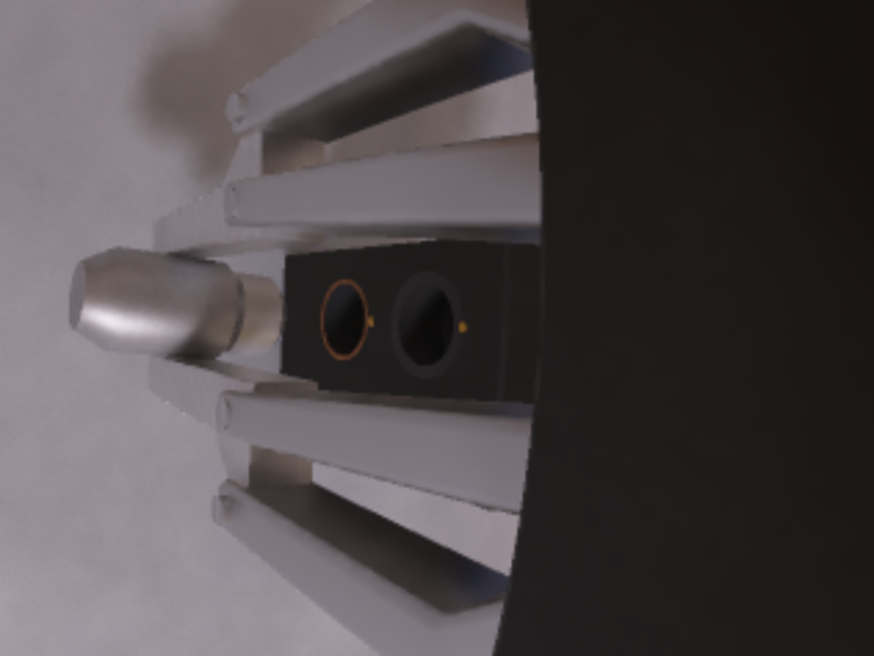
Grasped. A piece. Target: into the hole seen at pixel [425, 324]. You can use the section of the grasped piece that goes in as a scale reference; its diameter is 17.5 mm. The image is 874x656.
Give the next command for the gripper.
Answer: Tilt the piece's tail end 4 deg toward the bottom of the picture, pivoting on its leading end. Move the piece 18.6 mm to the near side. Then slide it straight in.
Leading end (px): (271, 317)
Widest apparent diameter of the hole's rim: 82 px
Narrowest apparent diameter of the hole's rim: 55 px
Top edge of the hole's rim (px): (426, 283)
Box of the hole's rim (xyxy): [398, 283, 453, 366]
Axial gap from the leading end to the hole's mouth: 28.7 mm
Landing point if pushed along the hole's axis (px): (373, 321)
